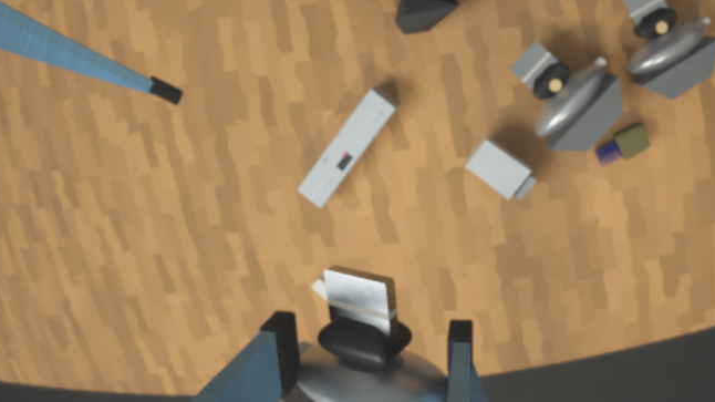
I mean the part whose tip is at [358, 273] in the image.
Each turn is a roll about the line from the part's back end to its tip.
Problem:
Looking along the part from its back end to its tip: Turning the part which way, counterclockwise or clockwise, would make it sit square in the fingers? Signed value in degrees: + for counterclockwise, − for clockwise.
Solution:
-24
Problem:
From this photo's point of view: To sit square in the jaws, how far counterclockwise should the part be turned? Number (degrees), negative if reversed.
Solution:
24
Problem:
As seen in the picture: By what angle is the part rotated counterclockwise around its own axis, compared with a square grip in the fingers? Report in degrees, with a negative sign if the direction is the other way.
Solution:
-24
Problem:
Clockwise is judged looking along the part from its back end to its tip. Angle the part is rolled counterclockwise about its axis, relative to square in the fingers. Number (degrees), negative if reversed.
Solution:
24
